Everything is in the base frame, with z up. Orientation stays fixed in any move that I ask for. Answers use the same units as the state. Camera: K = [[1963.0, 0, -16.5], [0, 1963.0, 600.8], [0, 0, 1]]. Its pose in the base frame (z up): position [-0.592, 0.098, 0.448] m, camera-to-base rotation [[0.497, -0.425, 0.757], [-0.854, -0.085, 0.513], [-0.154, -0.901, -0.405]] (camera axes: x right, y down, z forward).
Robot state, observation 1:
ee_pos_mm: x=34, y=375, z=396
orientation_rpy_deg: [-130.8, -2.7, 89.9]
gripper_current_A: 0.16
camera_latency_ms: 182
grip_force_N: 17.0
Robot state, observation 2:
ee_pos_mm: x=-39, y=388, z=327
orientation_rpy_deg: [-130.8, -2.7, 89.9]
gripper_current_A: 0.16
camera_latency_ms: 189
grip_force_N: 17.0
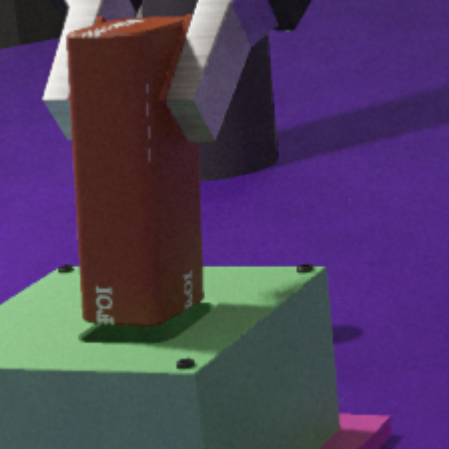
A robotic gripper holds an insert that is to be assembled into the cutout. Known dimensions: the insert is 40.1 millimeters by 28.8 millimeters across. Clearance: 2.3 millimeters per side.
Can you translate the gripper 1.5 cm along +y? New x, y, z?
x=-39, y=403, z=327
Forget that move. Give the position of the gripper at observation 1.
x=34, y=375, z=396
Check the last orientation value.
[-130.8, -2.7, 89.9]
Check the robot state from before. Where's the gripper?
x=-39, y=388, z=327
